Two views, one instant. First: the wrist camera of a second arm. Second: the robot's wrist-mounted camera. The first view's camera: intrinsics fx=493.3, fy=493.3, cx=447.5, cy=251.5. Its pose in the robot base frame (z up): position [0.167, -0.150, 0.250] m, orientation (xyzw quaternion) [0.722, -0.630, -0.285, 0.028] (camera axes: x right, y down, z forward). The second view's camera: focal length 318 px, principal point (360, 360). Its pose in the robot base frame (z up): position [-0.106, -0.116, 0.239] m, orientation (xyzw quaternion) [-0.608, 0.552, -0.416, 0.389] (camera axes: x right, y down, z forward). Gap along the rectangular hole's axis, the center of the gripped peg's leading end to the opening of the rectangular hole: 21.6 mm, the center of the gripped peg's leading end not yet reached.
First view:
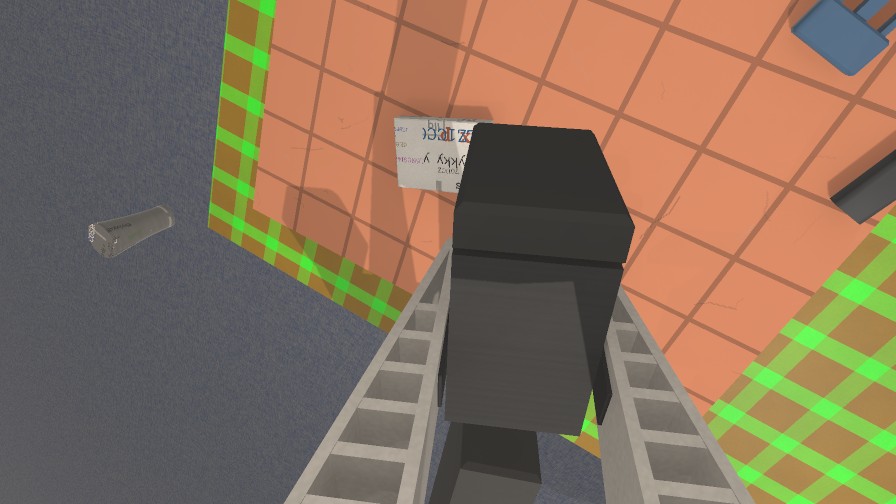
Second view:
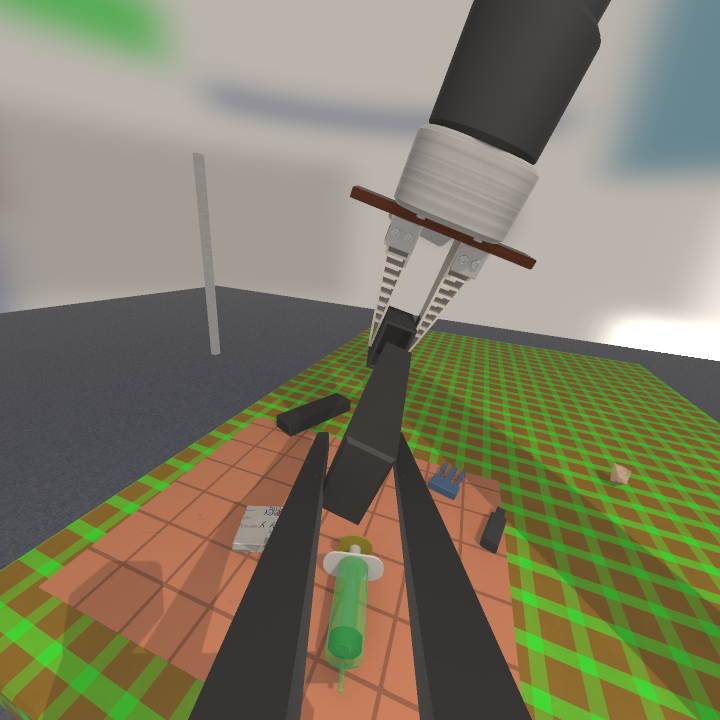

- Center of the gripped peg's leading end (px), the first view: (500, 413)
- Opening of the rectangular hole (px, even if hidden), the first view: (511, 354)
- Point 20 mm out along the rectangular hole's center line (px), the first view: (502, 420)
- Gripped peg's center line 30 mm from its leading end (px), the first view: (473, 493)
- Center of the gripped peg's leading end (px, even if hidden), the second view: (388, 367)
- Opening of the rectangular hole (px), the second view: (390, 349)
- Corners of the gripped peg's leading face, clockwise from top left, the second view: (387, 343), (409, 353), (390, 390), (369, 381)
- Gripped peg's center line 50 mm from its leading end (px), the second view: (377, 403)
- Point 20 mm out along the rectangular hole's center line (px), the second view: (391, 362)
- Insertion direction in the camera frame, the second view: [0.07, -0.42, 0.90]
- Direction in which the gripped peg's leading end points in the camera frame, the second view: [0.19, -0.33, 0.92]
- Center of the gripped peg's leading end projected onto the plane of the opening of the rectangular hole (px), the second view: (388, 353)
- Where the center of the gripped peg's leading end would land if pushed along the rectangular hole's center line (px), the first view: (510, 343)

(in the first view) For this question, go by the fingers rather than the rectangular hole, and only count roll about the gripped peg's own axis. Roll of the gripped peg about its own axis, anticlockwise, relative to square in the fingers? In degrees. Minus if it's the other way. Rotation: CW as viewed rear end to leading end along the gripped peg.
-22.7

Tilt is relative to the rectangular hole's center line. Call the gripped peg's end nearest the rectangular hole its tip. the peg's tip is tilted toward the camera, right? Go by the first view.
no

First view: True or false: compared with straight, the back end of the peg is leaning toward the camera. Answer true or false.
true

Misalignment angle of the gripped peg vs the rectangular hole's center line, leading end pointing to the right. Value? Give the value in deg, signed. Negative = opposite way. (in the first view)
8.2

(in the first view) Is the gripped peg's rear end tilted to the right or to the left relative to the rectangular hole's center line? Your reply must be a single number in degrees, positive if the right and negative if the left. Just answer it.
-8.2

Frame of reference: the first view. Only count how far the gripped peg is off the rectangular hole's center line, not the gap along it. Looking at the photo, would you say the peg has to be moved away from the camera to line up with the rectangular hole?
No

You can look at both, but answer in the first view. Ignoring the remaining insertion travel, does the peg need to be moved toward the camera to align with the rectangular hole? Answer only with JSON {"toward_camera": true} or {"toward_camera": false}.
{"toward_camera": true}

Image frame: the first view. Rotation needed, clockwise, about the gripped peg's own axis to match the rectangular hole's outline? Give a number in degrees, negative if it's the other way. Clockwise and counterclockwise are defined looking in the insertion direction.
-2.1

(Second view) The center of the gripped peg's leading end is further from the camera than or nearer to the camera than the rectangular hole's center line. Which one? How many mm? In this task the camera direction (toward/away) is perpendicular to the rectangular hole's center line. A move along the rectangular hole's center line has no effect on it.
Further, 3 mm

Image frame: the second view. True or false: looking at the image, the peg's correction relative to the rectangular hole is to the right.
True
